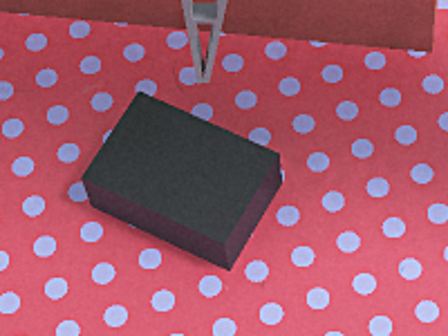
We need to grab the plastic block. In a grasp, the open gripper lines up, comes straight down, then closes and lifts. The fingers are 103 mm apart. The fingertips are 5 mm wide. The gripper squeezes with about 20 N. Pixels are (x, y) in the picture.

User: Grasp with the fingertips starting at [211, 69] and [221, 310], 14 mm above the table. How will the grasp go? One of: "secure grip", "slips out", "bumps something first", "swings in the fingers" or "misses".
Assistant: secure grip
